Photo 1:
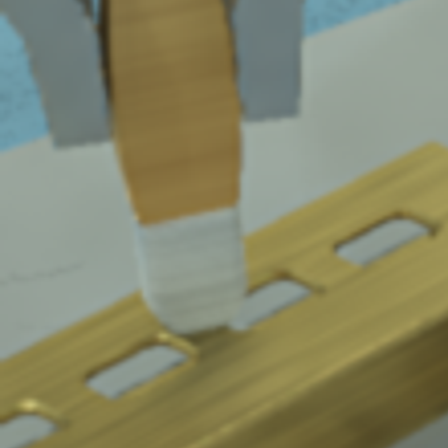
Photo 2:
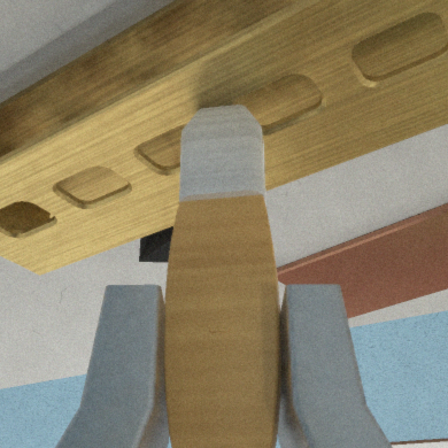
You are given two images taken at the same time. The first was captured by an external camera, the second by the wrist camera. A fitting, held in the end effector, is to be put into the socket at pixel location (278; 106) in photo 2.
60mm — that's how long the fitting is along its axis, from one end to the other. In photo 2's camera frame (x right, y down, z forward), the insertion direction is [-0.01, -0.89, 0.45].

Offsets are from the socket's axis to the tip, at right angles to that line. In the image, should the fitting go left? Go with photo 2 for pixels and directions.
No
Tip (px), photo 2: (223, 118)
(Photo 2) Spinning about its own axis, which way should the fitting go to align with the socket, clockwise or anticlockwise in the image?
It should go anticlockwise.
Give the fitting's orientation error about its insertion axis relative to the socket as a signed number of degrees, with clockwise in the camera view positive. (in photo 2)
25°
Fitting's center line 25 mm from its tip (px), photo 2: (223, 242)
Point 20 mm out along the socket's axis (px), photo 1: (251, 177)
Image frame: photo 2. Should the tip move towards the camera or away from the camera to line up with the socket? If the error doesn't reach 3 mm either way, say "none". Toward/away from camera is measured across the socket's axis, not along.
none
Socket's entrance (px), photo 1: (265, 299)
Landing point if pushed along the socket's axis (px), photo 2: (223, 117)
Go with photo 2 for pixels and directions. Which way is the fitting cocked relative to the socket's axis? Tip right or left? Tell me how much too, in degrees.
0 degrees
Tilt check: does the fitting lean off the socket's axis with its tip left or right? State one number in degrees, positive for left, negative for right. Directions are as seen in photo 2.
0
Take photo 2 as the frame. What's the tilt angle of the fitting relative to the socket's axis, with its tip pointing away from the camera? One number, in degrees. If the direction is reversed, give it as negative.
-1
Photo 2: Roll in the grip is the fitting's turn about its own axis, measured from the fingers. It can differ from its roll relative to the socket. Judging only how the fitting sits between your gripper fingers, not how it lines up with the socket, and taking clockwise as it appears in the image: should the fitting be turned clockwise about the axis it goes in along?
Yes
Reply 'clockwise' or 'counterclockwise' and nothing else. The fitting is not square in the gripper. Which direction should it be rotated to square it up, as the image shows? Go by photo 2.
clockwise
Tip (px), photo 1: (198, 318)
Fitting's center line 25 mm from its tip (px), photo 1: (180, 166)
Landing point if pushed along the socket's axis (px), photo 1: (199, 319)
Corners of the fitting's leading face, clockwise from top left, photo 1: (161, 314), (225, 300), (236, 321), (171, 336)
